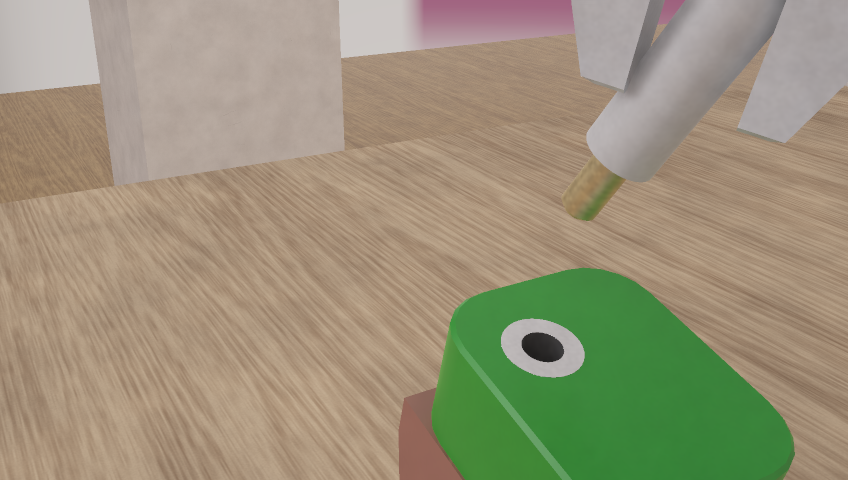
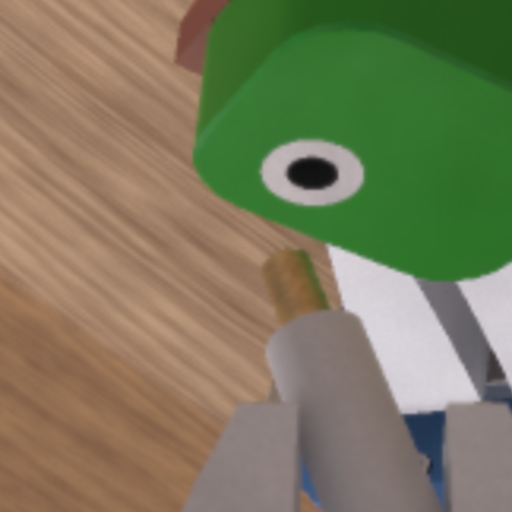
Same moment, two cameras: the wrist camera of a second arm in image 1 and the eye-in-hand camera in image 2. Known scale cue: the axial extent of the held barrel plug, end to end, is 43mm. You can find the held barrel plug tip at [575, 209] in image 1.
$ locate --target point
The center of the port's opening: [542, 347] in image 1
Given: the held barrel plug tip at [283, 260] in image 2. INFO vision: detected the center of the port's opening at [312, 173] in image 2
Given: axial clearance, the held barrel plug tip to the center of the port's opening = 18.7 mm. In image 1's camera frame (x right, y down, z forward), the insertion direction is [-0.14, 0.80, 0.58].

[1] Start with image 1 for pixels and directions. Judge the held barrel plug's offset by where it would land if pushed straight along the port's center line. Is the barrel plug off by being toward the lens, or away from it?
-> Away from the lens, 8 mm.

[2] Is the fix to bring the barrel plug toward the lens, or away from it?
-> Toward the lens, 8 mm.

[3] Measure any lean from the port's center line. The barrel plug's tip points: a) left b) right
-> a

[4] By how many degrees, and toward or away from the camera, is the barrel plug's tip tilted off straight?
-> 3 degrees, away from the camera.

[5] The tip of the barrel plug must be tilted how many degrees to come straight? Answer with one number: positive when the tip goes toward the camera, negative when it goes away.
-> +3°
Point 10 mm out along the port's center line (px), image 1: [558, 293]
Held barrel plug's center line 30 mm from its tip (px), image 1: [710, 39]
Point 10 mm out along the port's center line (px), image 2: [309, 239]
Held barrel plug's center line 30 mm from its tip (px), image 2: [376, 495]
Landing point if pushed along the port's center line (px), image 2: [291, 130]
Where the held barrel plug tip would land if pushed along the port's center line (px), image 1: [546, 312]
